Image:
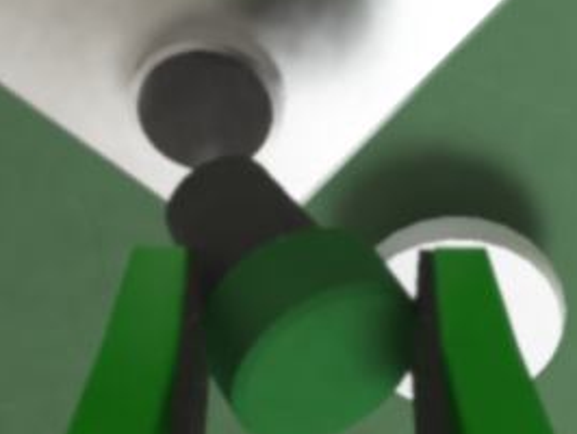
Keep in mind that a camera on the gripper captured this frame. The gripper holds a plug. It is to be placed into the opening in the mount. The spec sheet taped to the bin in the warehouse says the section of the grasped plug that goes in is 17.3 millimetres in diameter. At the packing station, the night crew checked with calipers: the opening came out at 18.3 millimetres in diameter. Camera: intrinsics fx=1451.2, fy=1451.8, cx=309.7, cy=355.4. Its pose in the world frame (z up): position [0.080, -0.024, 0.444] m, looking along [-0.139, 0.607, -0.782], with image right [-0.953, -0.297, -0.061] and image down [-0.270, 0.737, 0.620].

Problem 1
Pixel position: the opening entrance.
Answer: (204, 112)

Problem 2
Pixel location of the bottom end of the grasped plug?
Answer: (218, 203)

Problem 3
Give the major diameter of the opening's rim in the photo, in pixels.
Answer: 138 px

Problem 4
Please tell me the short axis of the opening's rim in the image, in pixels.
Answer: 120 px

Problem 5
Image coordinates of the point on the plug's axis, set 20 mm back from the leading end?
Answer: (287, 304)

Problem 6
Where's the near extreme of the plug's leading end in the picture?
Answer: (230, 154)

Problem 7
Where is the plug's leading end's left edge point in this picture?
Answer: (165, 208)

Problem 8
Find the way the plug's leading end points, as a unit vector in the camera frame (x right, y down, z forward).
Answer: [-0.44, -0.66, 0.61]

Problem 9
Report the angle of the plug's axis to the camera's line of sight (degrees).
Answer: 46°

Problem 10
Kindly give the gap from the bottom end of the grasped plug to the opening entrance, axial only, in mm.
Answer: 16.2 mm

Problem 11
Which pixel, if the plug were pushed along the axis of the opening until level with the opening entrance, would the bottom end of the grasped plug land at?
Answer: (232, 138)

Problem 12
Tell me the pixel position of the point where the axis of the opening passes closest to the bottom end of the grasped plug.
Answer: (189, 176)

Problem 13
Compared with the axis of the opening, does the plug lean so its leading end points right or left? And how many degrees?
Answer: left, 31°

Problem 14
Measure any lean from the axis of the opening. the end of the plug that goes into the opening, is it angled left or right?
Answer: left

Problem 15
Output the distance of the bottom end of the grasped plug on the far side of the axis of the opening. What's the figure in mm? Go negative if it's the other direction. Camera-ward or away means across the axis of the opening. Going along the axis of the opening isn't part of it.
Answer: 2.9

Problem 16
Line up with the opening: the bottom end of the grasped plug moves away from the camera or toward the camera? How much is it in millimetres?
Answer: toward, 2.9 mm

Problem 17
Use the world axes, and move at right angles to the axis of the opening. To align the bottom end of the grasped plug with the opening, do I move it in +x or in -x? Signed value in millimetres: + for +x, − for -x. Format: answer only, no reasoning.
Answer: 4.5

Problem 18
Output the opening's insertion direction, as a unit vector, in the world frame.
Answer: [0.00, 0.00, -1.00]

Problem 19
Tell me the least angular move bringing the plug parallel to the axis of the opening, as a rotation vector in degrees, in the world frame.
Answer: [-1, 31, 0]

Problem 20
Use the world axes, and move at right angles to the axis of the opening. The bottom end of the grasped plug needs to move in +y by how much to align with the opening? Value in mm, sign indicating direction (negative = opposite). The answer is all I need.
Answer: -2.5
